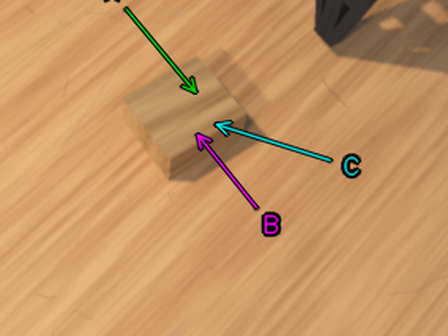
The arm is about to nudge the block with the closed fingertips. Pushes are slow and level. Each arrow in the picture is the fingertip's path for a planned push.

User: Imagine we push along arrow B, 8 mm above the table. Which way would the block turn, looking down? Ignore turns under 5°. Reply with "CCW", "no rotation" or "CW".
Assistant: no rotation
